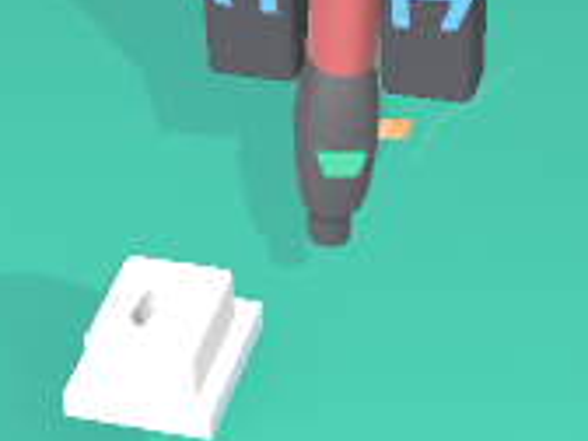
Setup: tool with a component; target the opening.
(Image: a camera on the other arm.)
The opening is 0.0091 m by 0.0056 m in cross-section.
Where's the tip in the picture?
(327, 229)
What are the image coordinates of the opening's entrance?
(158, 304)
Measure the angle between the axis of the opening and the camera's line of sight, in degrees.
50°
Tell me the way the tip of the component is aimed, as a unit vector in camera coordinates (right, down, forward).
[-0.04, 0.77, 0.64]
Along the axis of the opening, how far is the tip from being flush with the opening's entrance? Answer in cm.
1.68 cm
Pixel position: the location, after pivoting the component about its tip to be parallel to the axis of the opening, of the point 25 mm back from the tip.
(319, 51)
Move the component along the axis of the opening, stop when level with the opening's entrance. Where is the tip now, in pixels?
(332, 335)
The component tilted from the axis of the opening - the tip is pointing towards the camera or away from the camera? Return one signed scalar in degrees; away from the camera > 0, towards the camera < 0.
-5
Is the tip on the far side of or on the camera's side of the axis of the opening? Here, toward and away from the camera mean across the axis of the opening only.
Camera's side
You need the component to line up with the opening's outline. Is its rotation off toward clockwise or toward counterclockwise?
It's off toward counterclockwise.
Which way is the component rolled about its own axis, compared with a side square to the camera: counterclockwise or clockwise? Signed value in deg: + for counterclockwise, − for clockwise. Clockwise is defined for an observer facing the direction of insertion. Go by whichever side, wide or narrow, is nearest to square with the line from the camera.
8
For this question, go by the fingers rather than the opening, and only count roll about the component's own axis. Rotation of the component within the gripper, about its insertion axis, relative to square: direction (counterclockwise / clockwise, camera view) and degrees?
counterclockwise, 21°
